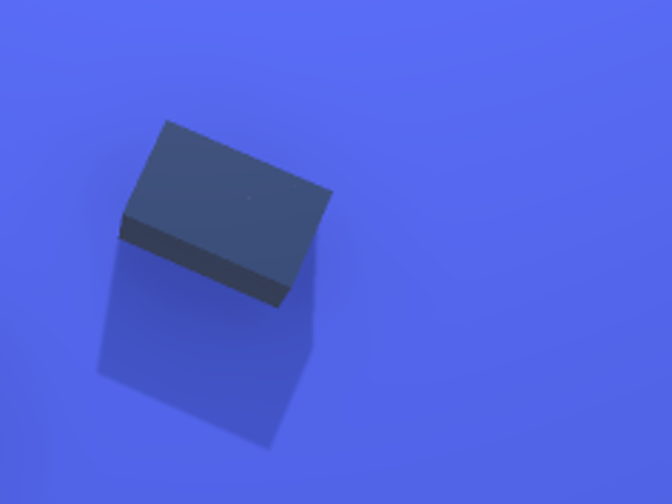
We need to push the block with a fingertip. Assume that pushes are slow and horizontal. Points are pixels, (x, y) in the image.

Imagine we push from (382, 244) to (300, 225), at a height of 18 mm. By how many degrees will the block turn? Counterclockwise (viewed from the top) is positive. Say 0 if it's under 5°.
0
